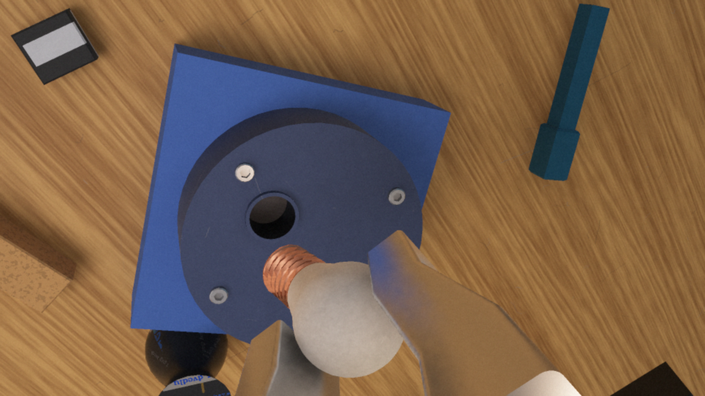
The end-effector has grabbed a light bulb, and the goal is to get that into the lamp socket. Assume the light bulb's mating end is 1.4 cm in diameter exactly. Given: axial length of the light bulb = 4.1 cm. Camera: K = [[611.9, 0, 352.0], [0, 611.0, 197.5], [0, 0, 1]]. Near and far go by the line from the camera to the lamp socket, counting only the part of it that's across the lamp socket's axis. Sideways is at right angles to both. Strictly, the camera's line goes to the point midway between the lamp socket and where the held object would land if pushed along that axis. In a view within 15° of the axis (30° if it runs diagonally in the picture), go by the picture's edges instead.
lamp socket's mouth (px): [272, 218]
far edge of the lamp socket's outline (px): [281, 236]
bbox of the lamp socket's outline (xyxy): [249, 196, 295, 239]
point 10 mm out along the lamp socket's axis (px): [278, 229]
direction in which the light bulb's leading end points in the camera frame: [-0.55, -0.27, 0.79]
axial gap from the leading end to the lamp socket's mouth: 47 mm
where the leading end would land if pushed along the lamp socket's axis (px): [256, 204]
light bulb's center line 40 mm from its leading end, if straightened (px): [328, 360]
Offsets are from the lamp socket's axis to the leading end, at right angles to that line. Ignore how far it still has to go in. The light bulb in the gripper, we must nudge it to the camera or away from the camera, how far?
Away from the camera, 7 mm.
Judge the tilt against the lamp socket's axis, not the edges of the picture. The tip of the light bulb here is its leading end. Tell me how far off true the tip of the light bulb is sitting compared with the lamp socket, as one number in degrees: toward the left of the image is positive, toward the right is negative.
15.4°
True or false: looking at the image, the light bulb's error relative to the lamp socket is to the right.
False
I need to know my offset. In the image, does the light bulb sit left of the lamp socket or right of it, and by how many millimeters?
Left of it, 3 mm
